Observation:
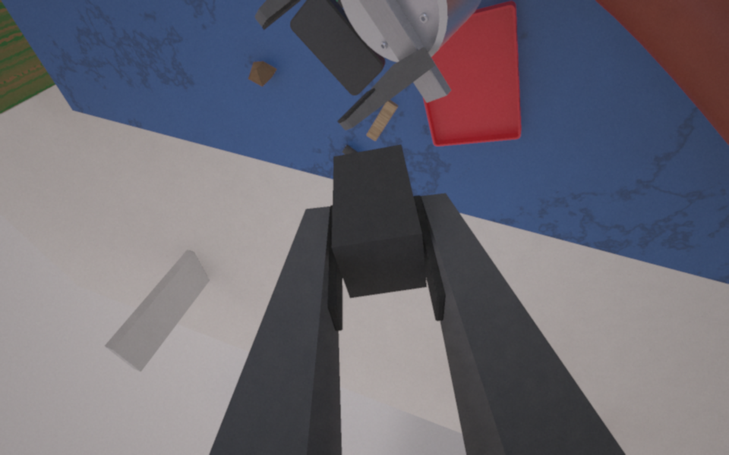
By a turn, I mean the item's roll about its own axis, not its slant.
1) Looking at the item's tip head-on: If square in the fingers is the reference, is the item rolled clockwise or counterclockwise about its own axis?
clockwise
